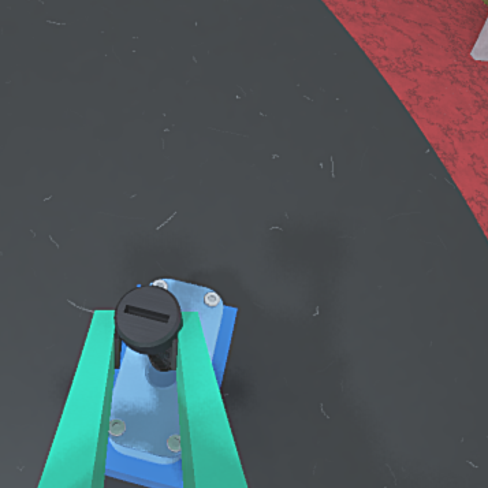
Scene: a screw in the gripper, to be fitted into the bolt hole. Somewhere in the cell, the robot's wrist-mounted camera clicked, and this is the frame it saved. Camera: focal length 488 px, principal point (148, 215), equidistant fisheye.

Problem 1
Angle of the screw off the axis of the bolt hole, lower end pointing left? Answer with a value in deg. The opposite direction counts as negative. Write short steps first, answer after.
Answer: Lower end at (164, 359)
30 mm back along its center line: (152, 328)
If it were straight, that would be at (168, 327)
The difference has a component of 15.8 px left
At about 3.37 px/mm, that's 15.8 / 3.37 = 4.7 mm
Its back end leans asin(4.7 / 30) = 9° that way, so its lower end points right
So: -9
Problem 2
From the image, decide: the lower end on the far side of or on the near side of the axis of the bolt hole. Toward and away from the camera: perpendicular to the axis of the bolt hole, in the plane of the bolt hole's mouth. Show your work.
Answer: Lower end at (164, 359), bolt hole at (163, 372)
Gap along the axis ≈ 10.4 mm
Pushed straight in, it lands at (163, 368)
Its miss has a component of 3.8 px to the far side
Scale that way ≈ 2.53 px/mm
Offset = 3.8 / 2.53 = 1.5 mm
So: Far side
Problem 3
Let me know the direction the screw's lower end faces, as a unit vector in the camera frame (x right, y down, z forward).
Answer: [0.15, 0.56, 0.81]
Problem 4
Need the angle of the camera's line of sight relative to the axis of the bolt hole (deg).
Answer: 17
